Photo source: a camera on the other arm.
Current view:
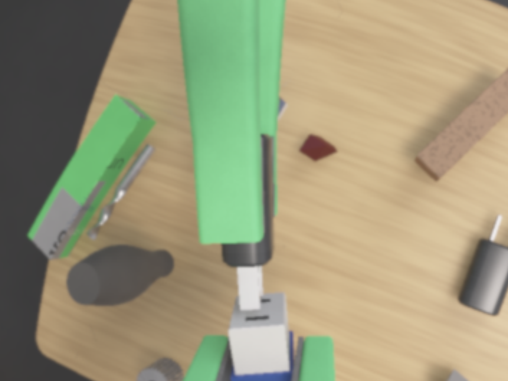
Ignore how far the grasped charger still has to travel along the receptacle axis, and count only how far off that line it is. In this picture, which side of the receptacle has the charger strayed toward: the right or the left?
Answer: It has strayed toward the left.
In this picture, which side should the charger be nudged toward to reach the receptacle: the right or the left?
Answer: It should be nudged toward the right.
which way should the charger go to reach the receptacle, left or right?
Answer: right
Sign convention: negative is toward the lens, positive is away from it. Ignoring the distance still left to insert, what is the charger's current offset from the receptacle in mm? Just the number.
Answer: 3.6
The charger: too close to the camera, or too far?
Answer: Too far
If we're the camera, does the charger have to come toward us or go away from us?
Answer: toward us
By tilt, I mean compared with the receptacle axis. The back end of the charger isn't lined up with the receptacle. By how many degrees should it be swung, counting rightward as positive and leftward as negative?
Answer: -3°
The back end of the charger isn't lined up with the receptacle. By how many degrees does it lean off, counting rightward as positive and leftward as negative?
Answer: +3°
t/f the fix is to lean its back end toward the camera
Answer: true
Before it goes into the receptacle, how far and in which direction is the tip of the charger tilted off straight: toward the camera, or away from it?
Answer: 5° toward the camera
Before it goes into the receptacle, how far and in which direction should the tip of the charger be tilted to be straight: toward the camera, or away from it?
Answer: 5° away from the camera
